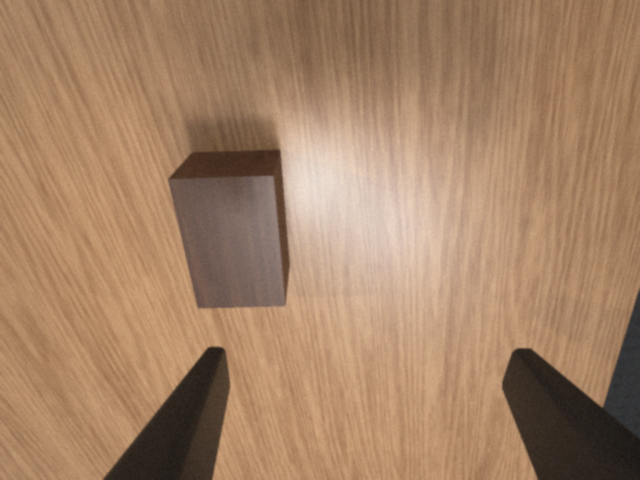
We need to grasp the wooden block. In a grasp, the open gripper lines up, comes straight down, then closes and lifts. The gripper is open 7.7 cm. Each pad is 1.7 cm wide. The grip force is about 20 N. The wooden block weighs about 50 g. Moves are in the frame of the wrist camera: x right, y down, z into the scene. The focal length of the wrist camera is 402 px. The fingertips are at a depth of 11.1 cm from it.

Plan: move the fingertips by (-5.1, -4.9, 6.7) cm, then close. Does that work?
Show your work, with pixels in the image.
Open fingertips: (147, 208) and (321, 209)
Their height above the table: 1.5 cm
Way in: clear.
The fingers overlap it by 1.9 cm from their tips.
Width at the pads: 4.0 cm
Once gripped, the pads press on it head-on.
Weight: about 50 g
Center of mass: (238, 229), 0.9 cm horizontally from the middle of where it's gripped
The pads can hold that.
Answer: Yes
